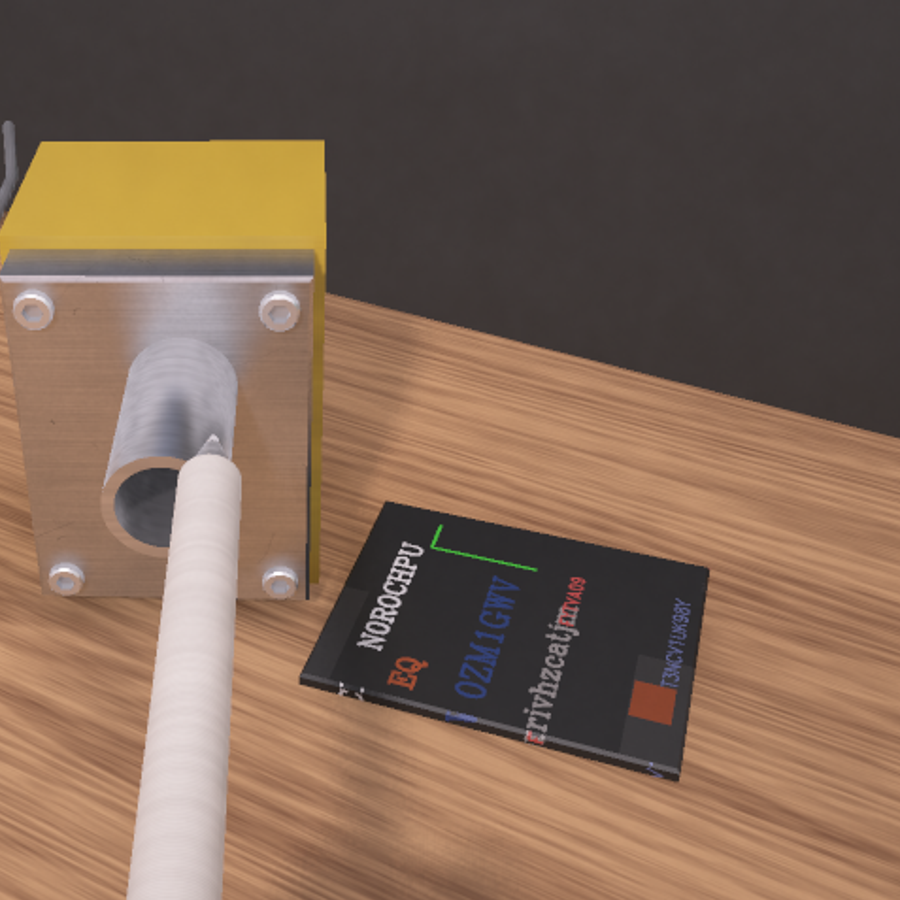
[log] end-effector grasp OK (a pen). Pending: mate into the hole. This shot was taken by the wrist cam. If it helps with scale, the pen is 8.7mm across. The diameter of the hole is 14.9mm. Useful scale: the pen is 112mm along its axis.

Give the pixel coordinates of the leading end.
[213, 437]

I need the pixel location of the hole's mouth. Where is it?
[163, 508]

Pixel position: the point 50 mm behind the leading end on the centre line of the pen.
[193, 674]

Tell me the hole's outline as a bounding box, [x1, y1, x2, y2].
[113, 467, 213, 547]

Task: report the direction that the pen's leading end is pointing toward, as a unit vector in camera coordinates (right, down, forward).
[0.04, -0.54, 0.84]

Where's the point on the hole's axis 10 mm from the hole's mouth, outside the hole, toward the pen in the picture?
[156, 550]

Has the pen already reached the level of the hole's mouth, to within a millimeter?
yes

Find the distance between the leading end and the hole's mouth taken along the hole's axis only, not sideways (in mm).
0.2 mm

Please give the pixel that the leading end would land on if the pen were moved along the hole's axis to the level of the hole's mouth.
[213, 436]

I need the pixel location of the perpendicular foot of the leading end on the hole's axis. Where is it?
[163, 509]

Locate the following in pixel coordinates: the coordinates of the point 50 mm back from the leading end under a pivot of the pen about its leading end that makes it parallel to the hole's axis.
[185, 685]

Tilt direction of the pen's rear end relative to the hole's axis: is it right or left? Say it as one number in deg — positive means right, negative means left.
1

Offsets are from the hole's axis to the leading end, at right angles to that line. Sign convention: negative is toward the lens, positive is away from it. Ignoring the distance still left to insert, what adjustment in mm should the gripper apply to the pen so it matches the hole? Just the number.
14.0

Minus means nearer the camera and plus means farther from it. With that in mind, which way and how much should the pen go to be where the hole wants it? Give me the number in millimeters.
+14.0 mm

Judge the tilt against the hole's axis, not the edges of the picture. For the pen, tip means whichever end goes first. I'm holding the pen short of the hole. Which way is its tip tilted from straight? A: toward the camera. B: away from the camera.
B

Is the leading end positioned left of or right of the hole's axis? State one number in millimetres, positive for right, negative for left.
5.9

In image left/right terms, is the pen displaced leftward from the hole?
No
